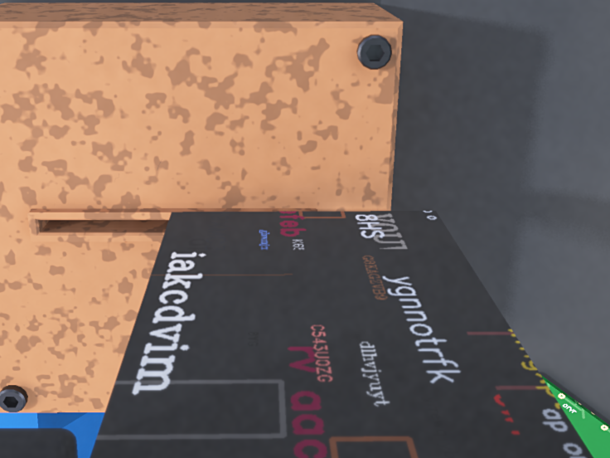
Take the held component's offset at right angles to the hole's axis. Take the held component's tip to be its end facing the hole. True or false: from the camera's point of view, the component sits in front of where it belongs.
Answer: True

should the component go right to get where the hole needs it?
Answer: no

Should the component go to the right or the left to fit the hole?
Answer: It should go to the left.
